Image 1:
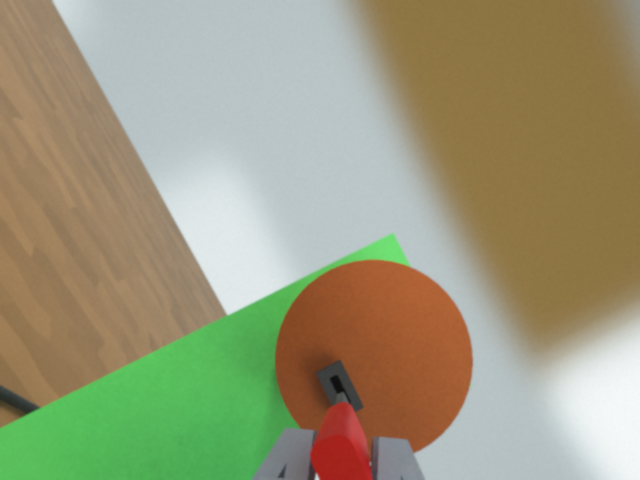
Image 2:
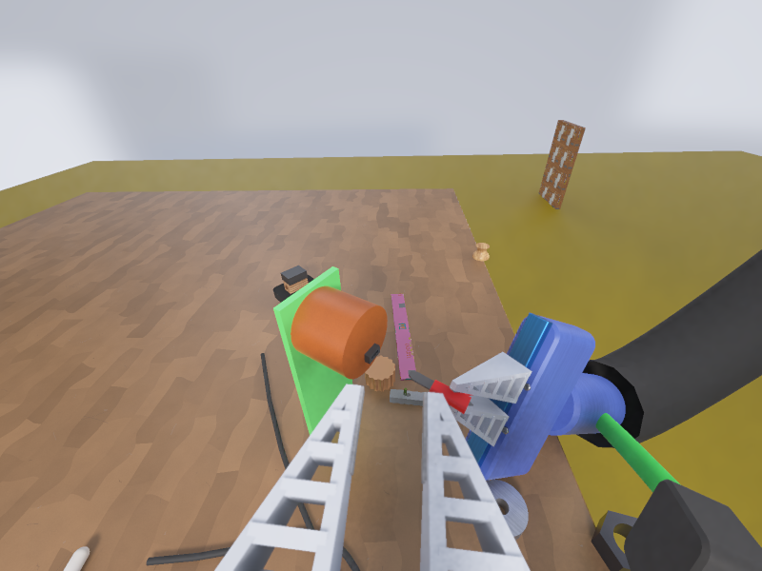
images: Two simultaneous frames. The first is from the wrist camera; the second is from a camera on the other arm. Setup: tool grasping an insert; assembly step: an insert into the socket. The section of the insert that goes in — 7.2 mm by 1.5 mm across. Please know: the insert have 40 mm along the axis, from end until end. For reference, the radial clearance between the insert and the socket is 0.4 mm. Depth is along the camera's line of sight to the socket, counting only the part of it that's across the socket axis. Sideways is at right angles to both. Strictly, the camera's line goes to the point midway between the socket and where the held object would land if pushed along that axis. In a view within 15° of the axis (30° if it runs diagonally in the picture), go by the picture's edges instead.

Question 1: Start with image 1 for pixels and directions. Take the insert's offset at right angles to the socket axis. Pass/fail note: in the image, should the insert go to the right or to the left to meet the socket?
To the right
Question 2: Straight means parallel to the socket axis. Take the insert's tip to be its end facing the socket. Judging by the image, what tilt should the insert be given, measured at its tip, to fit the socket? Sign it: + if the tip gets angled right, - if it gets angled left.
-6°
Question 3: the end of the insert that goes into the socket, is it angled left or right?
right
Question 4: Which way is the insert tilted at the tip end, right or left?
Right
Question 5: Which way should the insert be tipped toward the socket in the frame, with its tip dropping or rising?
dropping
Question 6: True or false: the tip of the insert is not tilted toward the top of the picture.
False
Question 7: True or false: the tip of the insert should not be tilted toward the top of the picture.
True
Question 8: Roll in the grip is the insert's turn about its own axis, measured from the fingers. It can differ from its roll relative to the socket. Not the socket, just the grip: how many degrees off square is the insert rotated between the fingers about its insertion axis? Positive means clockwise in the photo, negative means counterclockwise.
-29°
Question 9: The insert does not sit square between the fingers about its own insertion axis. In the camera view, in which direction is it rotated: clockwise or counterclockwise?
Counterclockwise
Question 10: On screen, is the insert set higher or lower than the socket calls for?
higher
